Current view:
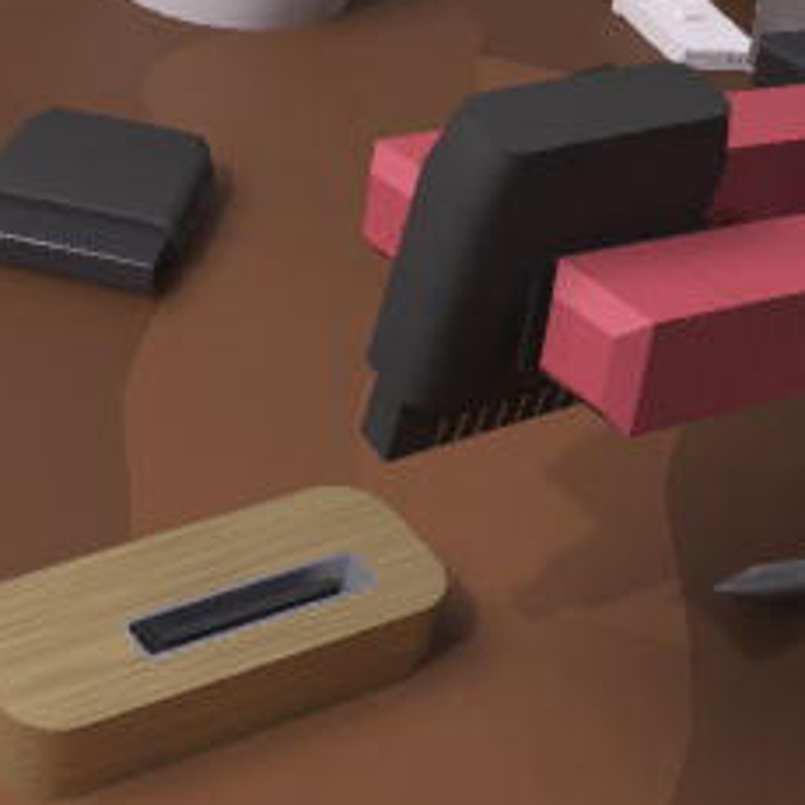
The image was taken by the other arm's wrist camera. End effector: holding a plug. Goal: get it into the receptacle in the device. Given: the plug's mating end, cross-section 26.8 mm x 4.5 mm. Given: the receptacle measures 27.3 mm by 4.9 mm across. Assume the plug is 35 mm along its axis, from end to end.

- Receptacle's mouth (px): [253, 602]
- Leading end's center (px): [489, 411]
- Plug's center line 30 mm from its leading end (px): [584, 152]
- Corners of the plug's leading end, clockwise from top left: [356, 430], [585, 363], [613, 395], [384, 465]
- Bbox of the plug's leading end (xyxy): [356, 363, 613, 465]
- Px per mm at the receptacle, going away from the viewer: 6.6
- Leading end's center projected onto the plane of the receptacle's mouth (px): [426, 649]
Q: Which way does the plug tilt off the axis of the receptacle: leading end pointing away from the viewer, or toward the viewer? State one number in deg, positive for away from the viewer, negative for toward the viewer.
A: +7
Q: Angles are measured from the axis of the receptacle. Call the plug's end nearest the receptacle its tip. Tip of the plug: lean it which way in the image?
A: Right
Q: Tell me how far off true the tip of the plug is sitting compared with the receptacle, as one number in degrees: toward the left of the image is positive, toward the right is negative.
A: 4°
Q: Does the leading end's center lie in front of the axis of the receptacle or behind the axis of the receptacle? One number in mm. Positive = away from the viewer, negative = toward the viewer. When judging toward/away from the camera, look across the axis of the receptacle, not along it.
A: -1
